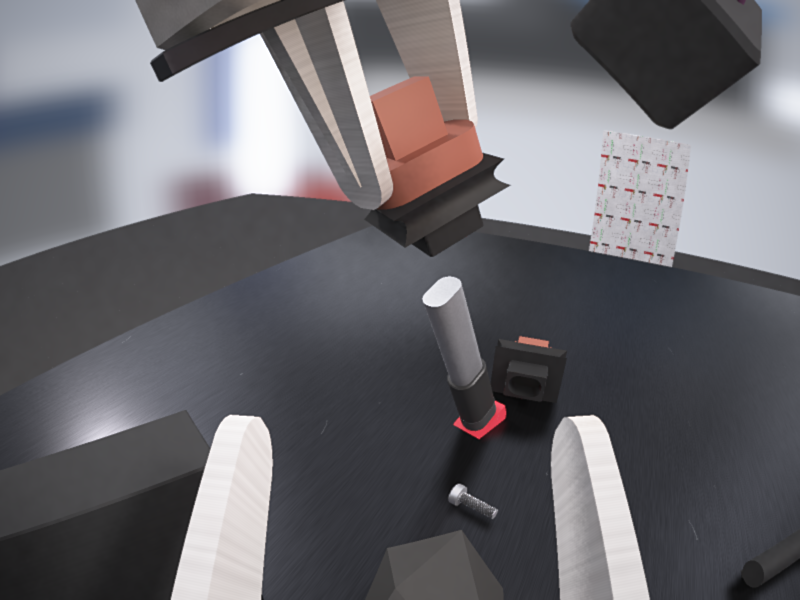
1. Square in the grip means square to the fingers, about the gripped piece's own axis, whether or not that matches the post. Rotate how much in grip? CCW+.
+20°
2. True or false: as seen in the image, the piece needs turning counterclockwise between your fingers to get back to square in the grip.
True
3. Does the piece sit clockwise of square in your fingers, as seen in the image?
Yes
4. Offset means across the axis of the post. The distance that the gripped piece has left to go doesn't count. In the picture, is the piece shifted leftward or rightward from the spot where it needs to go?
It's shifted rightward.
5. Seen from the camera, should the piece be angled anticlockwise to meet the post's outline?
Yes
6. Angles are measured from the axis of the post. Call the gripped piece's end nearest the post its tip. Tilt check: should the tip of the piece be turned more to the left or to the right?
left
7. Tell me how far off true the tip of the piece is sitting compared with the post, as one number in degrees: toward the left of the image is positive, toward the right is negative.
-2°
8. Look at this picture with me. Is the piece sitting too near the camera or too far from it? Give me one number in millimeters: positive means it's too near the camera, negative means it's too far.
+5 mm
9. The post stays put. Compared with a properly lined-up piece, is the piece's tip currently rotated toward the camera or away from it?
The tip is rotated 3° toward the camera.
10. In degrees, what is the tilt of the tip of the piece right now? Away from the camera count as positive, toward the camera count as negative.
-3°
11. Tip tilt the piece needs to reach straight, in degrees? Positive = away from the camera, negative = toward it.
+3°
